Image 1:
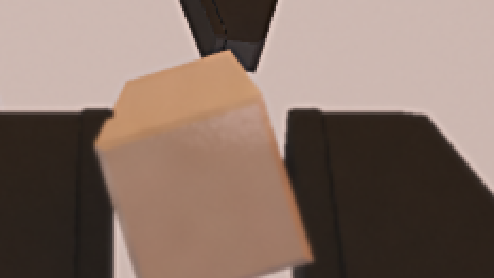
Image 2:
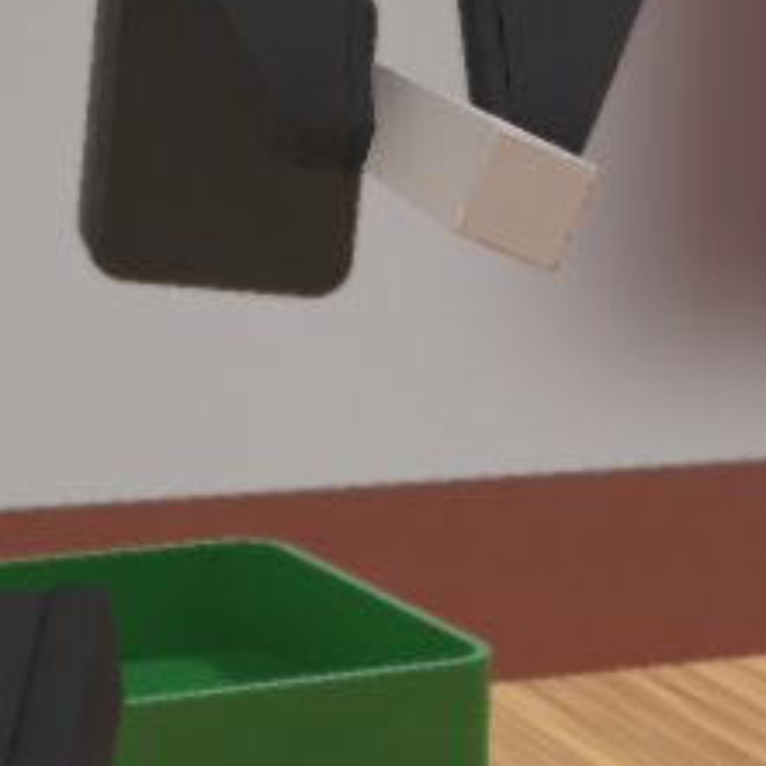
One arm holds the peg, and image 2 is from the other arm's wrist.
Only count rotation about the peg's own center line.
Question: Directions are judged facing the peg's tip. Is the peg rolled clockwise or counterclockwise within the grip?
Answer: clockwise
